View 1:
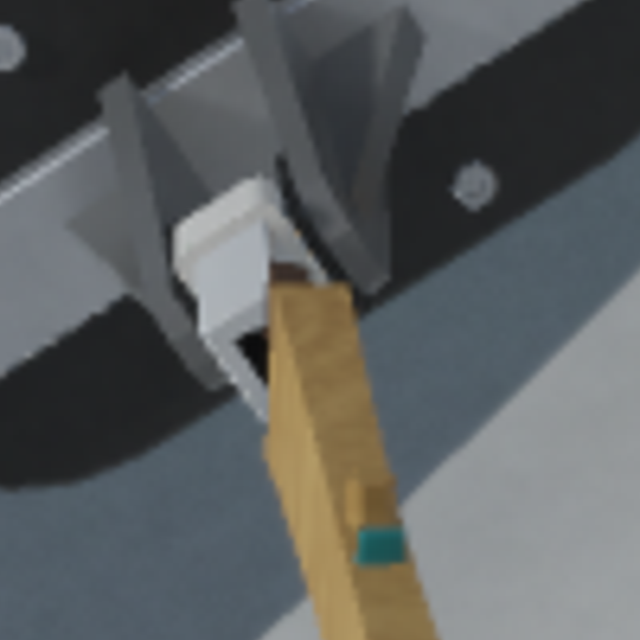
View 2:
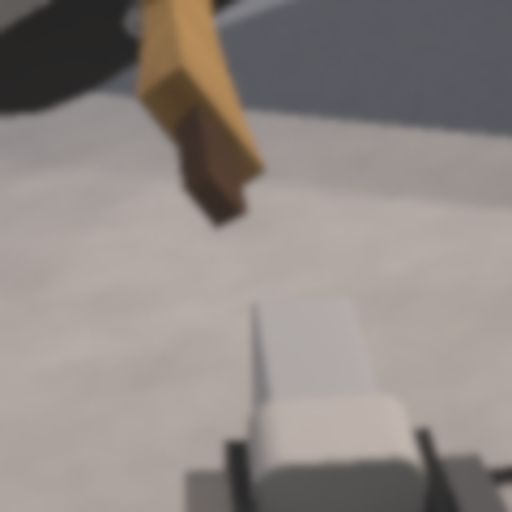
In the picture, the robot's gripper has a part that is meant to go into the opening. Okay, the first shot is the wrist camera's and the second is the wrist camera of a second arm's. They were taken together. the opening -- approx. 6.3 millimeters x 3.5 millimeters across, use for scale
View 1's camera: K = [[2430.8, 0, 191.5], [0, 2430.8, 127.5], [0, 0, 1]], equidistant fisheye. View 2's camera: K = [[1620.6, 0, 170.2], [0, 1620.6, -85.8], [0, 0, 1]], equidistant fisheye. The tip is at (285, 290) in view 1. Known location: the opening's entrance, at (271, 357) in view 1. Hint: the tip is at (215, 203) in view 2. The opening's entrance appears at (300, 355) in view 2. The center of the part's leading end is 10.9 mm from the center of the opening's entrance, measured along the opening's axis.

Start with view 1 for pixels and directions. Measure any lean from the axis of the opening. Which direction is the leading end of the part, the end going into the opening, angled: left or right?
left

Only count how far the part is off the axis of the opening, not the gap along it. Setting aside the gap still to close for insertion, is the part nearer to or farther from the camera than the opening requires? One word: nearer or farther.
nearer

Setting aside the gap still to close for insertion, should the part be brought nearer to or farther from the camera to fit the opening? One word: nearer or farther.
farther

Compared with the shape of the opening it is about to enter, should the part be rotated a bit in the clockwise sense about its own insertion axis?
No

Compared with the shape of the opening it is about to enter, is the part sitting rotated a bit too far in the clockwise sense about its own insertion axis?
Yes

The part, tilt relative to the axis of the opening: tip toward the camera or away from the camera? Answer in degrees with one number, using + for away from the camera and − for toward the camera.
-1

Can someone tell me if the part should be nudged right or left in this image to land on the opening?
It should be nudged left.

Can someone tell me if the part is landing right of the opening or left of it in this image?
It's landing right of it.
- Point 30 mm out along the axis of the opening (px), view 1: (296, 520)
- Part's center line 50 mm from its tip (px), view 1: (370, 615)
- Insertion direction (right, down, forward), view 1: [-0.03, -0.28, 0.96]
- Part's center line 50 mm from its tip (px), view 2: (180, 23)
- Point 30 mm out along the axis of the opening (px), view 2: (265, 192)
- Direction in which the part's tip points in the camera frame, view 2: [0.05, 0.22, -0.97]
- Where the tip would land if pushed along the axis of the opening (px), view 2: (223, 266)
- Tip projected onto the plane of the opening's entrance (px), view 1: (276, 242)

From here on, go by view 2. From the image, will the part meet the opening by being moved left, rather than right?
No

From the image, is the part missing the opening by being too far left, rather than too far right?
Yes

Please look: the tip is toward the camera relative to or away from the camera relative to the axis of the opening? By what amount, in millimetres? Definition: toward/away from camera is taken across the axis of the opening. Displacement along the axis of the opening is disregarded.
Toward, 9 mm
